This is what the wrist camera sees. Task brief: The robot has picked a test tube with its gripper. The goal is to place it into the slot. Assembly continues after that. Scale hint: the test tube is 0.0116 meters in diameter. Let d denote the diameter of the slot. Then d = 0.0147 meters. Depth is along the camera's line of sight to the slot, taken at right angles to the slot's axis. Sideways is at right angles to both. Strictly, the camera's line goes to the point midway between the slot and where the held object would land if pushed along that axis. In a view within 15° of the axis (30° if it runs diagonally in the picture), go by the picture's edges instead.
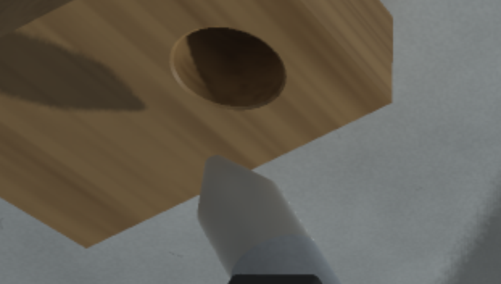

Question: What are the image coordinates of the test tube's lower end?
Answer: (215, 162)
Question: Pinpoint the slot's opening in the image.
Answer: (229, 70)
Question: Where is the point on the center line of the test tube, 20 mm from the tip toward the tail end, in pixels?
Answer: (266, 249)
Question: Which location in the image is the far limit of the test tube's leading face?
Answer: (213, 169)
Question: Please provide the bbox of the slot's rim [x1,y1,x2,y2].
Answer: [173, 29, 283, 108]
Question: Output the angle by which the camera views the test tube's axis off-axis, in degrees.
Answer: 44 degrees
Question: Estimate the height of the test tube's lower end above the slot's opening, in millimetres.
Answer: 8.4 mm
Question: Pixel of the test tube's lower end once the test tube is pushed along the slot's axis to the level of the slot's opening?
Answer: (224, 128)
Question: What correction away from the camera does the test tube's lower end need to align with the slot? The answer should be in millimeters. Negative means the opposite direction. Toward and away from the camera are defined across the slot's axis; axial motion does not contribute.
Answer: -11.7
